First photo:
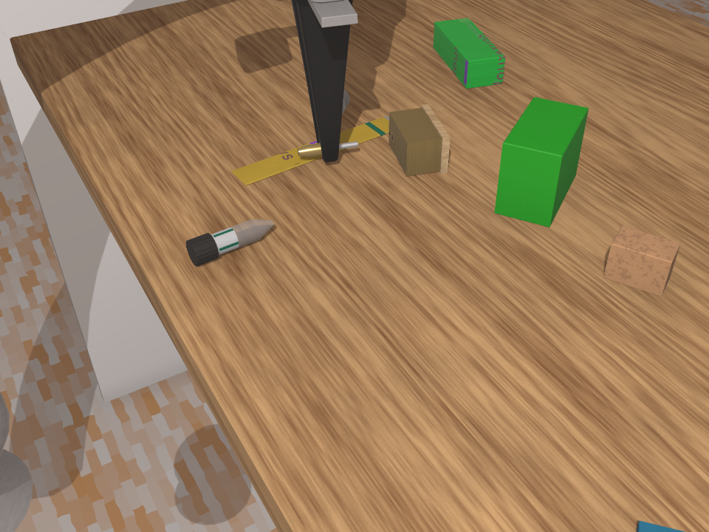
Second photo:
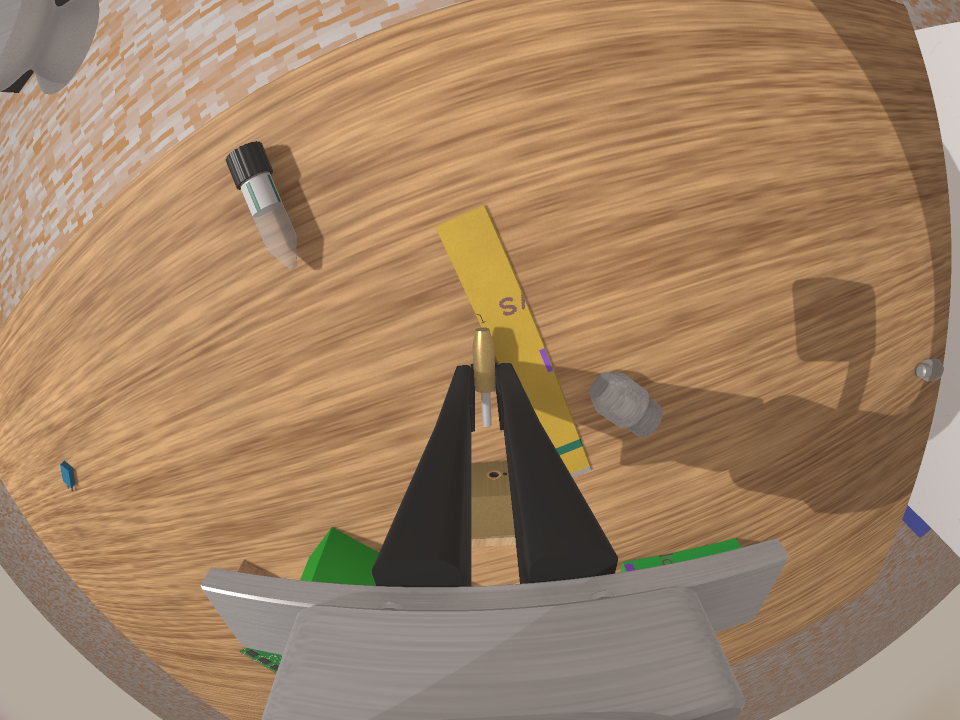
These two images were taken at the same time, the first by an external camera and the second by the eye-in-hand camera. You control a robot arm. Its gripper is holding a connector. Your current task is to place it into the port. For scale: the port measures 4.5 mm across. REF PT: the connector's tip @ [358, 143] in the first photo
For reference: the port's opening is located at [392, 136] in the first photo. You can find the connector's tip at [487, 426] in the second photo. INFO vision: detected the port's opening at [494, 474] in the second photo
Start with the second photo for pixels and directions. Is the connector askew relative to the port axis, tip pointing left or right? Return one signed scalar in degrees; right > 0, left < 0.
0
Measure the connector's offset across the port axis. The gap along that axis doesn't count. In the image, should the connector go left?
No
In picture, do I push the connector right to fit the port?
Yes
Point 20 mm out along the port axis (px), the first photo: [365, 140]
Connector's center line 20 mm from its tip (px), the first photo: [330, 147]
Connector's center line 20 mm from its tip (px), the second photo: [485, 384]
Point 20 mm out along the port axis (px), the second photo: [492, 438]
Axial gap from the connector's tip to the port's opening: 26.0 mm
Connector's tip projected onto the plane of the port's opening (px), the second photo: [489, 474]
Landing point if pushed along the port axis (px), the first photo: [392, 139]
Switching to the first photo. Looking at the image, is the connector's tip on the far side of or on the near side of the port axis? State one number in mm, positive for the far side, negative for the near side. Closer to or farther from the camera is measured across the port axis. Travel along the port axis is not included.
-1.3
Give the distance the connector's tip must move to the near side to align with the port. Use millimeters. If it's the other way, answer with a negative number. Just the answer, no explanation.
-1.3
